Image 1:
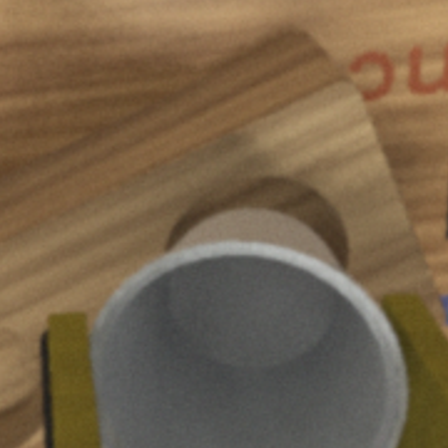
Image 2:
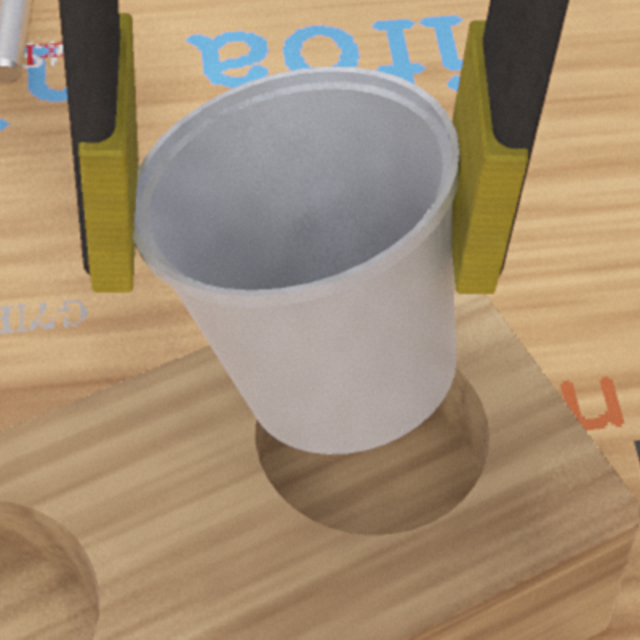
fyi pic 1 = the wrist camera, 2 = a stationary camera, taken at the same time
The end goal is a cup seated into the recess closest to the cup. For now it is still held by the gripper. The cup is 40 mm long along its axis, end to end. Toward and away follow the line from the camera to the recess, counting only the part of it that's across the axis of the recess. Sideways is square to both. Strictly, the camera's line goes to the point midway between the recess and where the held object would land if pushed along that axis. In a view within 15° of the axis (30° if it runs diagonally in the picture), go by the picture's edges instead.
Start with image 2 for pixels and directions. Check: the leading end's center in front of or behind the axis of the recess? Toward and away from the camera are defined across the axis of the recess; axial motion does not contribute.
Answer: Behind
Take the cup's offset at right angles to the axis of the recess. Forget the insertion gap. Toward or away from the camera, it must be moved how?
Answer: Toward the camera
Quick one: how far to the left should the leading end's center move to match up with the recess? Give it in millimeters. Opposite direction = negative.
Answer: -4
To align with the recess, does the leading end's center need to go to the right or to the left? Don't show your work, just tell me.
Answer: Right
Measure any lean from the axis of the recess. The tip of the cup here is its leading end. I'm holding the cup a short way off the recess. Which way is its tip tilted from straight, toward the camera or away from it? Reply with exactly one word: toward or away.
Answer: toward
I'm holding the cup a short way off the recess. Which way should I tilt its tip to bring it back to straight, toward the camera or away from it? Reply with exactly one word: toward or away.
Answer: away
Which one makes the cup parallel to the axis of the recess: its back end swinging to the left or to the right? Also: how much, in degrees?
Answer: 14° right
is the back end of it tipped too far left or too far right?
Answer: left
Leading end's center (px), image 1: (251, 292)
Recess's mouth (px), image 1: (255, 262)
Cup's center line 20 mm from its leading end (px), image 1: (246, 337)
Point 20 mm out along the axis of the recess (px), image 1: (276, 315)
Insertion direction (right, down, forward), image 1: [-0.05, -0.47, 0.88]
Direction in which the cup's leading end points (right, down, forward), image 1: [0.18, -0.34, 0.92]
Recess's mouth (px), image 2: (372, 431)
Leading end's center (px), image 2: (351, 370)
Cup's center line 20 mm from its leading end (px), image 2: (322, 276)
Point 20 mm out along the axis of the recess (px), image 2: (377, 356)
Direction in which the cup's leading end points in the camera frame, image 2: [0.19, 0.73, 0.66]
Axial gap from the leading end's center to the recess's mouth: 14 mm
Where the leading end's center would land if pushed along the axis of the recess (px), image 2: (349, 423)
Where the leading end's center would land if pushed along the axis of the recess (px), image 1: (238, 255)
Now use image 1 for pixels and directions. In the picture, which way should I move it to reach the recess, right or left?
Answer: right
